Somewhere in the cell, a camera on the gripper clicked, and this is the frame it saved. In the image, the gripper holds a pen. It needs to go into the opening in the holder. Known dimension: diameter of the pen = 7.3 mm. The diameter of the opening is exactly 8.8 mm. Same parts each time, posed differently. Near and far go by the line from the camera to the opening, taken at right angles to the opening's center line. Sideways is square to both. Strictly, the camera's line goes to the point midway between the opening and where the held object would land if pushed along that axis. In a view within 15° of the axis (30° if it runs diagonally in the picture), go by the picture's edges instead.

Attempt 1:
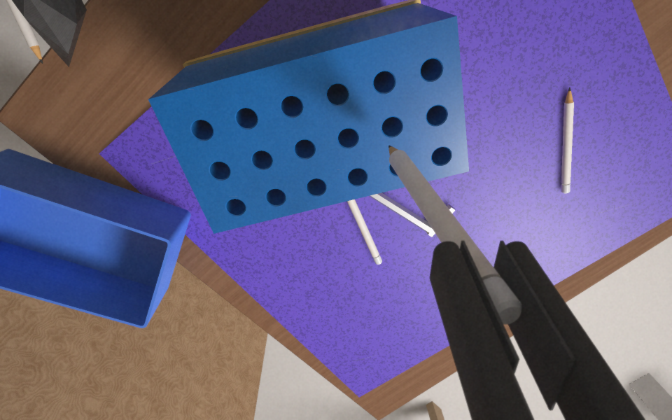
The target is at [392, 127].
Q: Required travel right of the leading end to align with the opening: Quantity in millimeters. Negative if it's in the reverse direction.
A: +5

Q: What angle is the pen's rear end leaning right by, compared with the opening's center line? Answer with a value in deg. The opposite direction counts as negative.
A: +4
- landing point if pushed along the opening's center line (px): [384, 135]
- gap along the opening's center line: 12 mm

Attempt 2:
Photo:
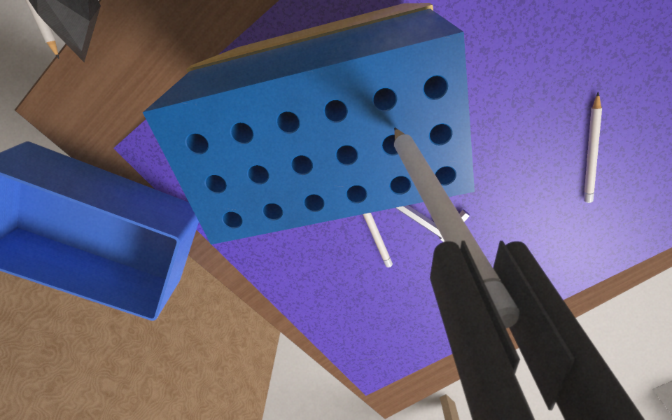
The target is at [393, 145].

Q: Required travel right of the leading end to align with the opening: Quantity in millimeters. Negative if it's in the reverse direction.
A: -3

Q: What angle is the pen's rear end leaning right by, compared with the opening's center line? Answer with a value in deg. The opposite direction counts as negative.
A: +6
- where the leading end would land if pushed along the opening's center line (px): [395, 128]
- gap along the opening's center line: 0 mm

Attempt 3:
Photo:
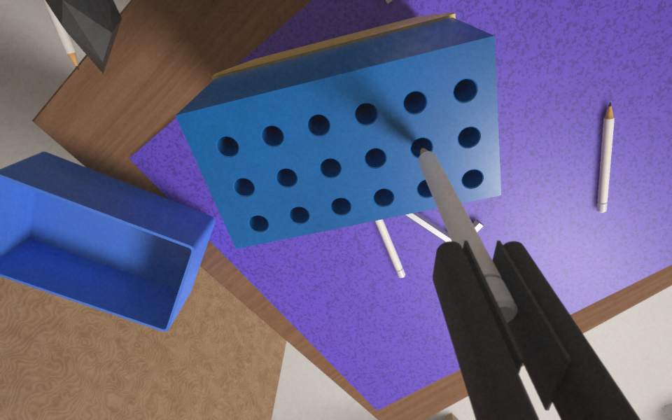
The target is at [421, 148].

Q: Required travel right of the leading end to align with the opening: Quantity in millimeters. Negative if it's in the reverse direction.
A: 0

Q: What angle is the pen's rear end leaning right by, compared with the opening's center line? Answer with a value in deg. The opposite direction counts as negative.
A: 0
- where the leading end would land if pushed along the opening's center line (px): [421, 147]
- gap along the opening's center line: 0 mm

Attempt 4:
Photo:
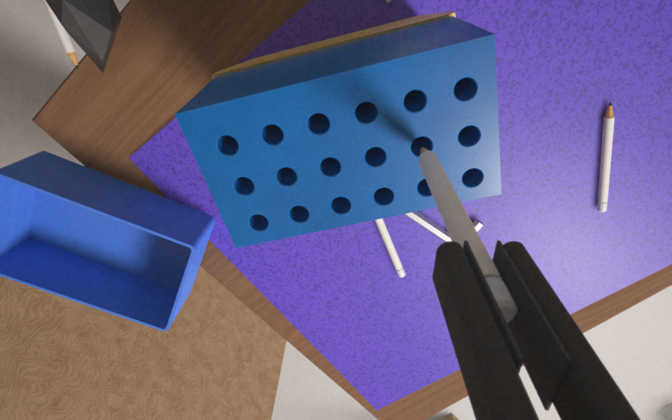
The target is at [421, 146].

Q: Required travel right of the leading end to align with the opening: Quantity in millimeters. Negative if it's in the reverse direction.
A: 0

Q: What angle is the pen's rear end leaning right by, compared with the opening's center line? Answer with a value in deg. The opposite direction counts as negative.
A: 0
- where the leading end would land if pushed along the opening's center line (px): [421, 146]
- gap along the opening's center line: 0 mm

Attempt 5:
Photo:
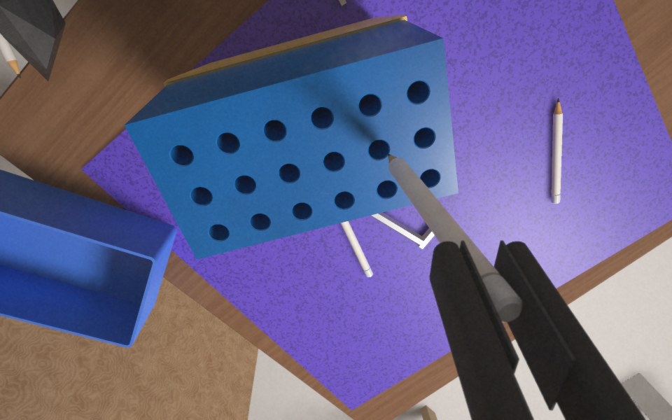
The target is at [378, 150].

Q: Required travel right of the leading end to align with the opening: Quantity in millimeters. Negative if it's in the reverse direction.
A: -3

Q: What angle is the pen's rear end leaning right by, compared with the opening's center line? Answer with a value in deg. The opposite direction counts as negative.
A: +5
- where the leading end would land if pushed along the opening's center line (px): [387, 152]
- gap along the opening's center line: 3 mm

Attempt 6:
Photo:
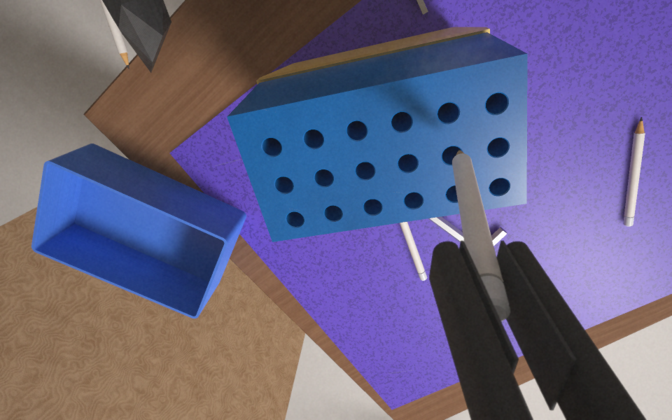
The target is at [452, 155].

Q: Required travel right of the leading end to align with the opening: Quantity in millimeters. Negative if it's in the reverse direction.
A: -4

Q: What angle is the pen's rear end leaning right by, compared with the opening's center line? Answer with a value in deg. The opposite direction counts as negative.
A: -5
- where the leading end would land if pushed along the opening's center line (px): [454, 141]
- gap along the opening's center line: 10 mm
